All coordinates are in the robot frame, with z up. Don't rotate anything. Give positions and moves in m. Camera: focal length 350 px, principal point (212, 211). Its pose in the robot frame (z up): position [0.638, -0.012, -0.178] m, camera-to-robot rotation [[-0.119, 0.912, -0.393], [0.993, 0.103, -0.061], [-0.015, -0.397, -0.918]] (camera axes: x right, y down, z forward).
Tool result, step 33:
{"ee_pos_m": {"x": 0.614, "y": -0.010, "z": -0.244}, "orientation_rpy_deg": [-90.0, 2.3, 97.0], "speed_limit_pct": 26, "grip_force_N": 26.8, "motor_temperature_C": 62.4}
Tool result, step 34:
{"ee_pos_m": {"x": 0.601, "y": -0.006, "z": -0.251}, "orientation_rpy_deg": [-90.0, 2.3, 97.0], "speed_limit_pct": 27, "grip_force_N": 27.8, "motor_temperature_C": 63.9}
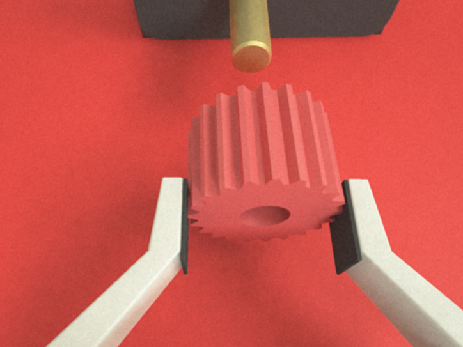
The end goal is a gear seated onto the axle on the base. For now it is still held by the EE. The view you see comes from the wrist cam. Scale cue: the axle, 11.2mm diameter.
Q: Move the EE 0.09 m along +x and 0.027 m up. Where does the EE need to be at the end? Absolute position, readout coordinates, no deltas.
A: {"x": 0.691, "y": -0.006, "z": -0.224}
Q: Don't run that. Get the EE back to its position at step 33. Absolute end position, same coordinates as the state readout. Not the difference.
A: {"x": 0.614, "y": -0.010, "z": -0.244}
